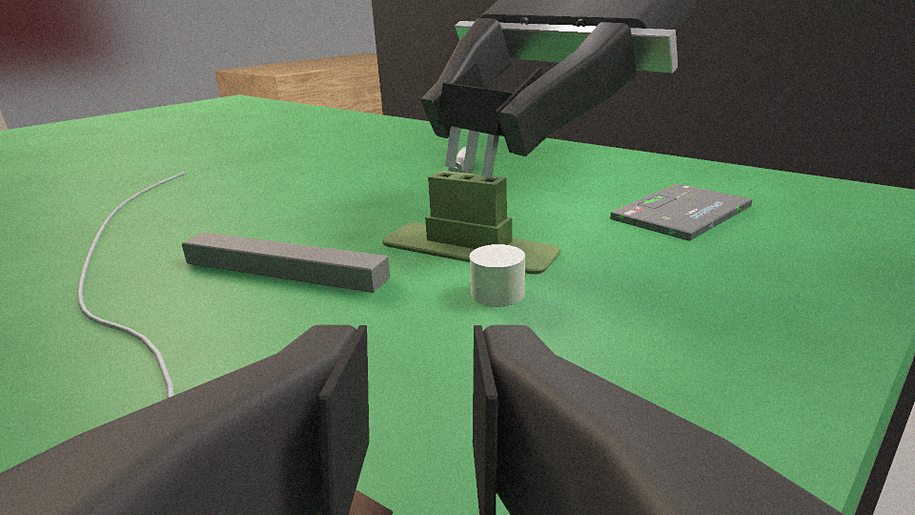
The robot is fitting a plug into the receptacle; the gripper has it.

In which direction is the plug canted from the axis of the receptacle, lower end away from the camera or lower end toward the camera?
Toward

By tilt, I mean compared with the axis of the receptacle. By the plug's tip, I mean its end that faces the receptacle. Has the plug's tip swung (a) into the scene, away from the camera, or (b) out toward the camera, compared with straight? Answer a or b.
b

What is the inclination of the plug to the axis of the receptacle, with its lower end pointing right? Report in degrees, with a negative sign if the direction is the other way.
-11.4

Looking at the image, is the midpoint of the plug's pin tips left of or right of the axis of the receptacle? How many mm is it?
0.6 mm right

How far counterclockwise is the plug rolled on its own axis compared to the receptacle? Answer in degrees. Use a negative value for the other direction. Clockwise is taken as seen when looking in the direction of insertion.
-14.5

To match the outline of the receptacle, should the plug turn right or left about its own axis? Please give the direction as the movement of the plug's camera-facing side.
Right
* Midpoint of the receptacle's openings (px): (466, 177)
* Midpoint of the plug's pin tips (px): (467, 171)
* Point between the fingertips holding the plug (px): (471, 126)
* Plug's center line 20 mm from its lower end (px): (474, 129)
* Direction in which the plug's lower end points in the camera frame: [-0.15, 0.95, 0.28]
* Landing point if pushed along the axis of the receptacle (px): (468, 177)
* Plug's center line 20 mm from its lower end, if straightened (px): (466, 129)
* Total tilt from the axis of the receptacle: 14.2°
